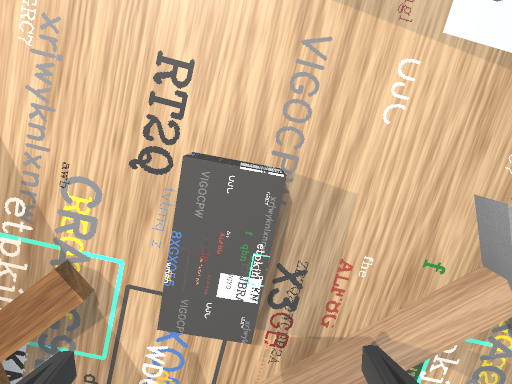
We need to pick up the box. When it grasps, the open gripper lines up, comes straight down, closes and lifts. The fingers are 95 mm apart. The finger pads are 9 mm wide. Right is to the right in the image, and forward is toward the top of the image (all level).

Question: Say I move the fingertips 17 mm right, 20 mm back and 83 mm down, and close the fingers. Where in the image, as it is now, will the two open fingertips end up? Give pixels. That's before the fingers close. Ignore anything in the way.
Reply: [181, 293] and [340, 290]

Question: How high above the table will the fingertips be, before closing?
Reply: 19 mm

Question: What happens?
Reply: A finger hits the box on the way in.

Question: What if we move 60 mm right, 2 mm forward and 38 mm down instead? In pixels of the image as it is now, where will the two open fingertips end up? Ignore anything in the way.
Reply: [254, 297] and [464, 293]

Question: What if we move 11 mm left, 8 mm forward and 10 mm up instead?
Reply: [16, 364] and [338, 358]

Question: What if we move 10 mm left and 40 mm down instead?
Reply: [99, 301] and [310, 298]

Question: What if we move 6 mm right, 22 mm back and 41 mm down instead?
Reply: [139, 343] and [341, 339]

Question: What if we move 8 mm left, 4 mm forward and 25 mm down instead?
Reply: [85, 311] and [321, 307]

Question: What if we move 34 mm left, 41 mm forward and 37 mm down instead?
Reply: [29, 215] and [258, 212]
